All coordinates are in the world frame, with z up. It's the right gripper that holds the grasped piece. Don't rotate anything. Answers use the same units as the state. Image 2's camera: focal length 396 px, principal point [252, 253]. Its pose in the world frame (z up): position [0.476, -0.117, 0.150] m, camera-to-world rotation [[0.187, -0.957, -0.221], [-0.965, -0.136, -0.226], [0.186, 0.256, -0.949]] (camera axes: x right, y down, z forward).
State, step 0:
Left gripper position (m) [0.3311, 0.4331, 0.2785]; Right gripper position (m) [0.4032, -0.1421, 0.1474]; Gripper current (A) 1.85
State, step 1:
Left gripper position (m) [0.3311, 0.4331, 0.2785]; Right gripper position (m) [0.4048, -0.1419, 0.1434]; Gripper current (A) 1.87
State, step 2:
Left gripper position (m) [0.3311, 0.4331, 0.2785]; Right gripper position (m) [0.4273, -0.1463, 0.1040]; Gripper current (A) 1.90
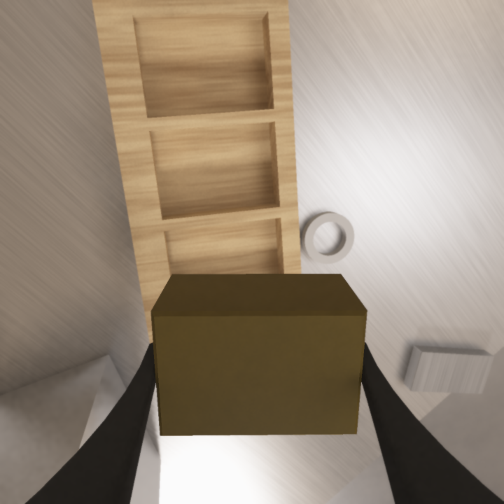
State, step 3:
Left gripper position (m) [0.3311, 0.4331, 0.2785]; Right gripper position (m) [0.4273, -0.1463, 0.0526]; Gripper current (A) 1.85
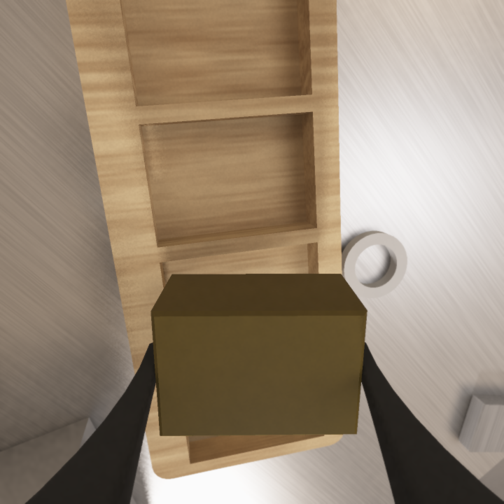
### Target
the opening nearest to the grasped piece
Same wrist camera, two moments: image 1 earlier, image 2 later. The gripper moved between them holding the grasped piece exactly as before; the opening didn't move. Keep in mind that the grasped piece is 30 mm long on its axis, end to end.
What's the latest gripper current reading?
1.85 A
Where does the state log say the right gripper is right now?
[0.4273, -0.1463, 0.0526]
